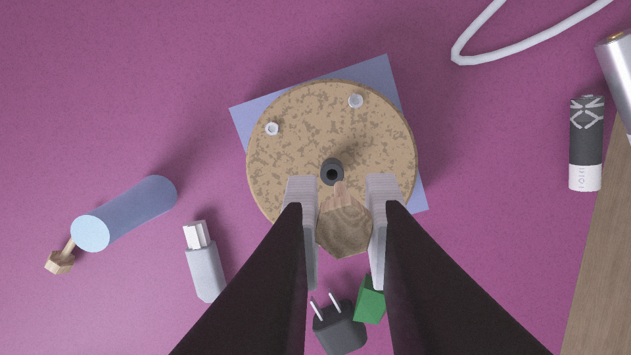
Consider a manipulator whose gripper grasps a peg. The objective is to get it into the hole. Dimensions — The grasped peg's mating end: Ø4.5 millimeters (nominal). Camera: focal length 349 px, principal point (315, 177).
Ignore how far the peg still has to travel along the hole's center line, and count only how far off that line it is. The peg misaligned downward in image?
No

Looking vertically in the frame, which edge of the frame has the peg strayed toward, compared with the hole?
The top edge

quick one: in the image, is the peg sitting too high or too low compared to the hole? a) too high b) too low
a

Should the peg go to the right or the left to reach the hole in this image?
The left

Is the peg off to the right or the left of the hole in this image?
The right
